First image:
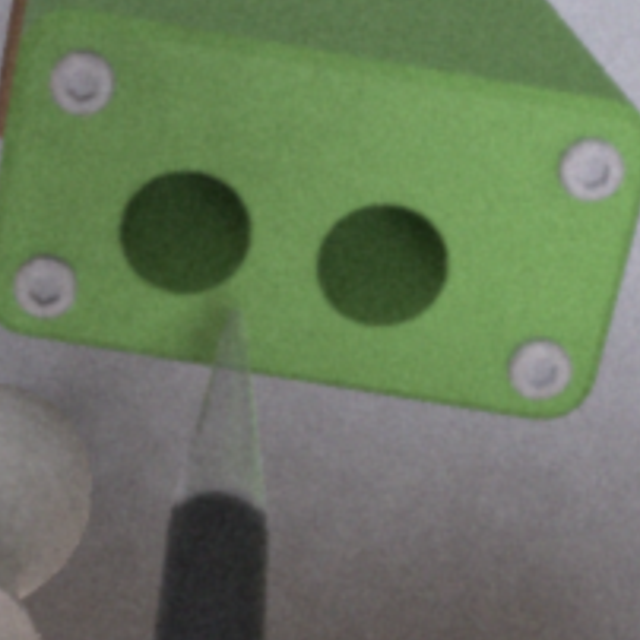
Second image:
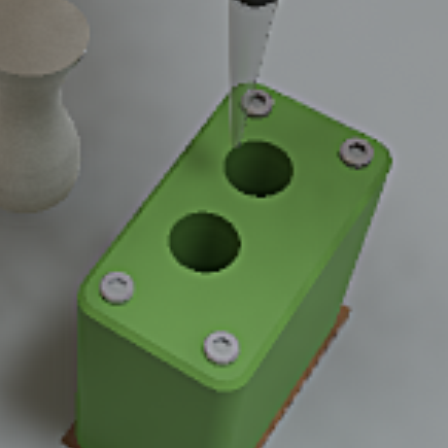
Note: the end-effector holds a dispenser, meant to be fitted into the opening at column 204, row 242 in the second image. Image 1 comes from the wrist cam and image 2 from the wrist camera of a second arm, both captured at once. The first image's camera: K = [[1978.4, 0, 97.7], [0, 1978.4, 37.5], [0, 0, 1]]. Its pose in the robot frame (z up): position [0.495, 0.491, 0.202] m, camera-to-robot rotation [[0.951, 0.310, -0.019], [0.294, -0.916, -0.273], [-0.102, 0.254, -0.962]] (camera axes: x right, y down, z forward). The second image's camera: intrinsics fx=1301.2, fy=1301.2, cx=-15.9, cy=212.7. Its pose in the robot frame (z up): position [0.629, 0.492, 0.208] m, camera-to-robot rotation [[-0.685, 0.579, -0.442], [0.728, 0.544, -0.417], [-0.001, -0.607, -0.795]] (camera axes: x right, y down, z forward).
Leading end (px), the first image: (236, 315)
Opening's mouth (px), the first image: (382, 265)
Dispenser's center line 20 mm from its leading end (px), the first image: (225, 447)
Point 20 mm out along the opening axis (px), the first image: (417, 370)
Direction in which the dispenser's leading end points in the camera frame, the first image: [0.10, -0.32, 0.94]
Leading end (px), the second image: (235, 145)
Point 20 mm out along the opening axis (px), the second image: (216, 167)
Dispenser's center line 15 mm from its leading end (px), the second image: (244, 75)
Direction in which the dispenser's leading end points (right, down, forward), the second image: [0.06, 0.63, 0.77]
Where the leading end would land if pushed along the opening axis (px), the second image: (229, 178)
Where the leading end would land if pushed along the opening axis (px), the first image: (230, 272)
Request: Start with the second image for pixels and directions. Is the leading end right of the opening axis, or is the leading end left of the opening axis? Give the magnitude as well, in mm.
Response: 2.1 mm right
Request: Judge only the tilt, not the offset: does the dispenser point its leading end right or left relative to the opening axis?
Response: Right
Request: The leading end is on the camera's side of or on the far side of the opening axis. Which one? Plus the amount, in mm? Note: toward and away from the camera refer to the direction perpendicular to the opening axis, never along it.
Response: 12.4 mm to the far side
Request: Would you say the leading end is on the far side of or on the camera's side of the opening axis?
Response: Far side
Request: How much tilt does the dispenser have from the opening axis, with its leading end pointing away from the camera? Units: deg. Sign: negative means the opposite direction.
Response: -6
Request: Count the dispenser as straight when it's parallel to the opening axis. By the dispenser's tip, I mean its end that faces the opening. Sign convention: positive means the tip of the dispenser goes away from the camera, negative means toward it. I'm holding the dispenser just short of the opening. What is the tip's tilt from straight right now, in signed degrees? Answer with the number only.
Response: -6
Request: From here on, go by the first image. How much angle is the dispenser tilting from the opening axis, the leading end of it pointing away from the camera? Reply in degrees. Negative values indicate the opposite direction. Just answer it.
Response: -2
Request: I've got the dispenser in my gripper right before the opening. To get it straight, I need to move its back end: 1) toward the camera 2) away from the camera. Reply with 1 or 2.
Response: 1
